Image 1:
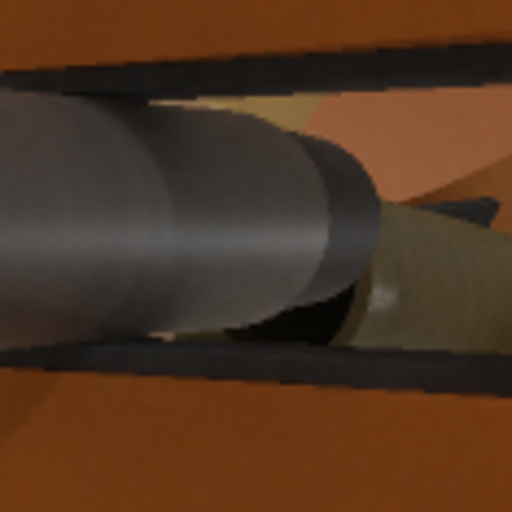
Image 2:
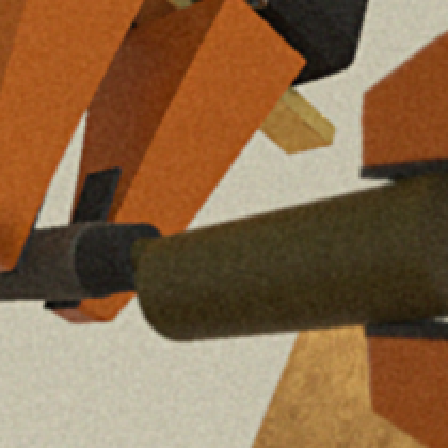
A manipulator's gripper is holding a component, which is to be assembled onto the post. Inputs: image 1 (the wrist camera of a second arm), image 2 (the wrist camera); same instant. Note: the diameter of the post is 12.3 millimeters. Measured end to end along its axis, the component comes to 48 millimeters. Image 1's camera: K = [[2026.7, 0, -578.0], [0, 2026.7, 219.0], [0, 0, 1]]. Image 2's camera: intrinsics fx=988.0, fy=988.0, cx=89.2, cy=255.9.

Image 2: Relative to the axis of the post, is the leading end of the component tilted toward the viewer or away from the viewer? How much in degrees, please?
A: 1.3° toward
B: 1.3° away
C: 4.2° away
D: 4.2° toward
C

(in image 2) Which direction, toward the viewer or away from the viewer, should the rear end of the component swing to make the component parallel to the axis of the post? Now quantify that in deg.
away, 4.2°

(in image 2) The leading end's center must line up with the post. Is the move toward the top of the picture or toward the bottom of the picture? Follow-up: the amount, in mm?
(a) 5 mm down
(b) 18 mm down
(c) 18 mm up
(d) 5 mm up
d

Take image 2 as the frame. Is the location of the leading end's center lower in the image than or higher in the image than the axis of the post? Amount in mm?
lower, 5 mm

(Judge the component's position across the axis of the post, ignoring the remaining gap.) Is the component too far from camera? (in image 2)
No

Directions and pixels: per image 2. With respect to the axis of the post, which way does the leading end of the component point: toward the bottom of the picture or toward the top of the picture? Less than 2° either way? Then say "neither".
down

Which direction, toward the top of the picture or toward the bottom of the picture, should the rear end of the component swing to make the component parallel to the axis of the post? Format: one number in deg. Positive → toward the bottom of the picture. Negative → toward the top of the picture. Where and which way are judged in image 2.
4.7
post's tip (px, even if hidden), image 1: (335, 219)
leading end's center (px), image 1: (259, 278)
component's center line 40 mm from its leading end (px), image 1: (466, 317)
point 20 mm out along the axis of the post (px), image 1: (439, 219)
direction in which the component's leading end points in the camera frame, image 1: [-0.73, -0.10, -0.68]
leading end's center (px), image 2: (177, 288)
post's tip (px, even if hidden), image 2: (176, 253)
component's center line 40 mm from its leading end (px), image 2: (406, 251)
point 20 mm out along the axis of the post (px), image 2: (276, 246)
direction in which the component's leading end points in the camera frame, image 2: [-0.57, 0.13, 0.81]
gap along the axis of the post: 8 mm
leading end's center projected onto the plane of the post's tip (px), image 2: (141, 289)
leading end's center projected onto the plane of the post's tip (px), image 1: (214, 281)
